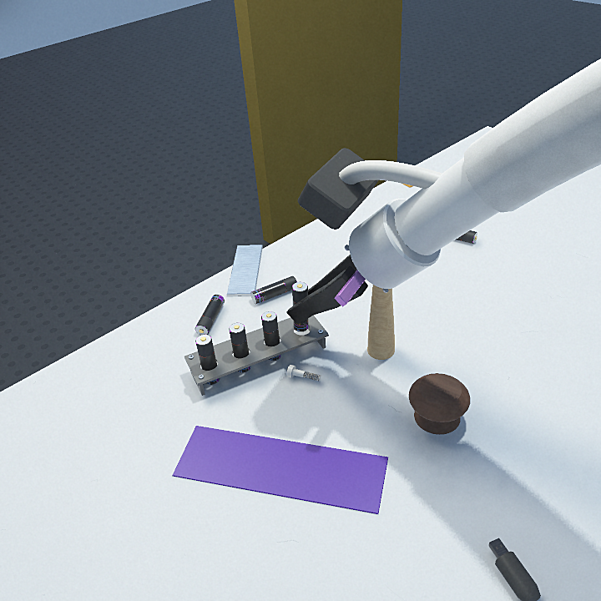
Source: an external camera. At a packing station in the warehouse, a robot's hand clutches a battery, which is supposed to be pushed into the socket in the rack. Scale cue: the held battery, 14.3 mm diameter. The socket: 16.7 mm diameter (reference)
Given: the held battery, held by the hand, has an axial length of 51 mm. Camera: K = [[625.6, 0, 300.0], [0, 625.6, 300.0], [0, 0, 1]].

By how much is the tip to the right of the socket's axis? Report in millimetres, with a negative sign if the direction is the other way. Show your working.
Tip at [301, 327], socket at [302, 329]
Gap along the axis ≈ 2.4 mm
Pushed straight in, it lands at [301, 328]
Its miss has a component of 0.9 px to the left
Scale that way ≈ 1.05 px/mm
Offset = 0.9 / 1.05 = 0.9 mm
=> -0.9
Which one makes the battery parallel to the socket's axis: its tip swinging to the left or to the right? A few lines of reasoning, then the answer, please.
Tip at [301, 327]
50 mm back along its center line: [299, 286]
If it were straight, that would be at [297, 285]
The difference has a component of 2.4 px to the right
At about 1.11 px/mm, that's 2.4 / 1.11 = 2.2 mm
Its top leans asin(2.2 / 50) = 3° that way, so its tip points to the left
=> right
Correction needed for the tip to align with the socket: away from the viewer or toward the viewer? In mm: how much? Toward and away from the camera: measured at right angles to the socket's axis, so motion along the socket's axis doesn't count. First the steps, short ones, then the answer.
Tip at [301, 327], socket at [302, 329]
Gap along the axis ≈ 2.4 mm
Pushed straight in, it lands at [301, 328]
Its miss has a component of 0.4 px away from the viewer
Scale that way ≈ 0.7 px/mm
Offset = 0.4 / 0.7 = 0.6 mm
=> toward, 0.6 mm
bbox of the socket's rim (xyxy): [293, 323, 310, 335]
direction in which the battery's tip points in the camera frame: [0.02, 0.75, 0.66]
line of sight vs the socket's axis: 48°
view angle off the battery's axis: 46°
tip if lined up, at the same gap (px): [302, 327]
